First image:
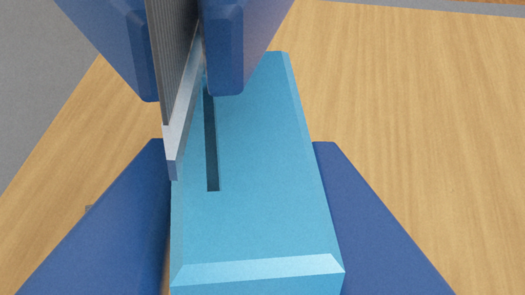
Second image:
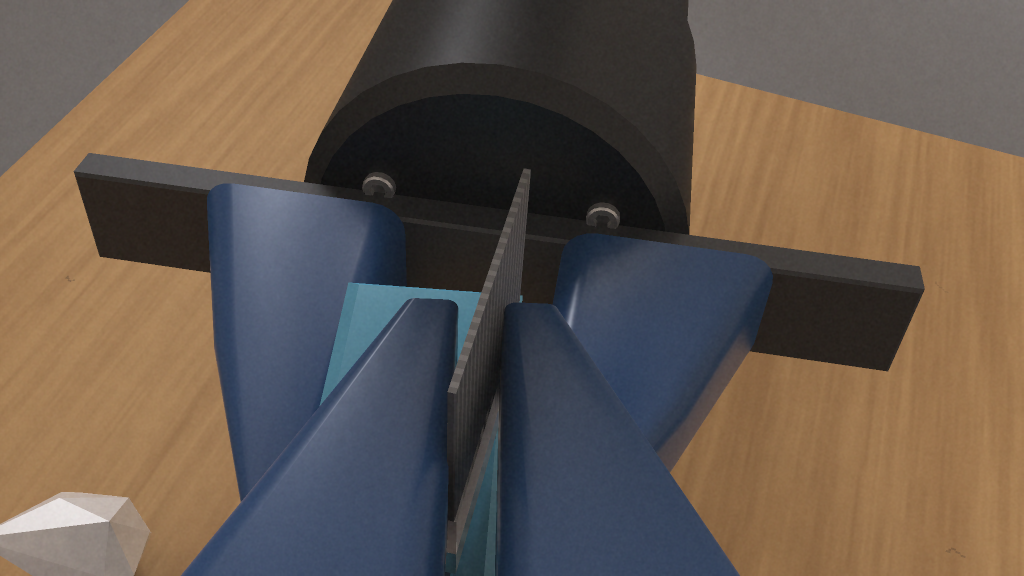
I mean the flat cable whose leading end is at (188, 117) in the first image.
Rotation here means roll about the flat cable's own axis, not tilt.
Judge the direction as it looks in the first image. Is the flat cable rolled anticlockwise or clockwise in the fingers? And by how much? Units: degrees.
12.4 degrees clockwise
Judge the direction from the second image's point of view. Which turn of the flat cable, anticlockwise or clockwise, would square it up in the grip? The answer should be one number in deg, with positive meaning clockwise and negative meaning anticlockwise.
-12.4
